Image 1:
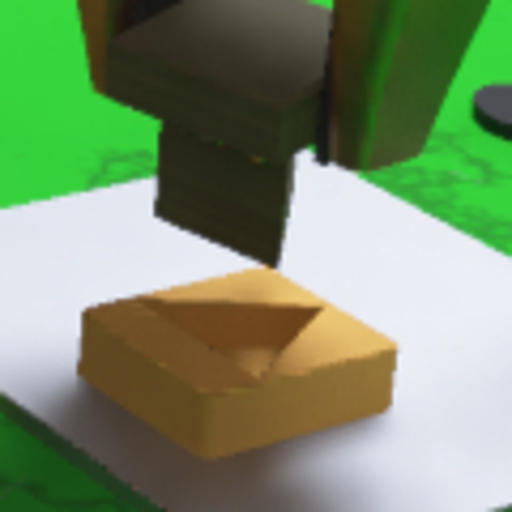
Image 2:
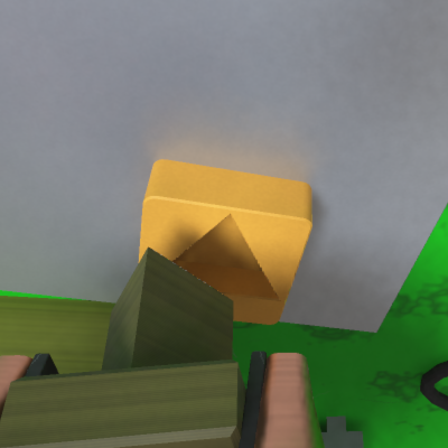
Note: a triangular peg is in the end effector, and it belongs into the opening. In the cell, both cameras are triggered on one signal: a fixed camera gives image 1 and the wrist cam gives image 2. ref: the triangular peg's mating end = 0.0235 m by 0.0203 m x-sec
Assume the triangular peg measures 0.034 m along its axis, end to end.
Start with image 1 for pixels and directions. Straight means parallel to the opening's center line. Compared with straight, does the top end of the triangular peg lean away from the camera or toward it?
toward
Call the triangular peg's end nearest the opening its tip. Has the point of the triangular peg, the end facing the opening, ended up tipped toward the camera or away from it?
Away from it
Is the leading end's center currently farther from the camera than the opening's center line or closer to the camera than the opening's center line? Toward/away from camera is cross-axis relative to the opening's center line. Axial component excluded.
farther
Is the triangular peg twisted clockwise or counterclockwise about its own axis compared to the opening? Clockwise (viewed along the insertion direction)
counterclockwise
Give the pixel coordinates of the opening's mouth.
(239, 326)
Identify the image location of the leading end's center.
(241, 233)
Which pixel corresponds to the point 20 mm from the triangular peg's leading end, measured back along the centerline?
(250, 118)
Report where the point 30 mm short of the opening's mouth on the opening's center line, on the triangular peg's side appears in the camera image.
(259, 143)
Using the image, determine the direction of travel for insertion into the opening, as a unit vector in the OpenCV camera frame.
[-0.04, 0.93, 0.36]
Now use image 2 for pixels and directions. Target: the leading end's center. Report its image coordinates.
(166, 282)
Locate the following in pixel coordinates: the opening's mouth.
(218, 269)
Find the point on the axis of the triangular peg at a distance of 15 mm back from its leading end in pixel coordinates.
(157, 358)
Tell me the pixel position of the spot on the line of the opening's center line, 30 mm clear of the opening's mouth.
(201, 405)
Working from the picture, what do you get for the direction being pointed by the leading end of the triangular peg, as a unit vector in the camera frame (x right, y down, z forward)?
[-0.09, -0.76, 0.65]
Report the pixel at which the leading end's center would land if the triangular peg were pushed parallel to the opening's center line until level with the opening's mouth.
(174, 241)
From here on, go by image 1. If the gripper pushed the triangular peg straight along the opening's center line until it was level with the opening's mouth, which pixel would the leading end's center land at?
(234, 293)
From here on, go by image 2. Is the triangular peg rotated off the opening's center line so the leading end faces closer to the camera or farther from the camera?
closer
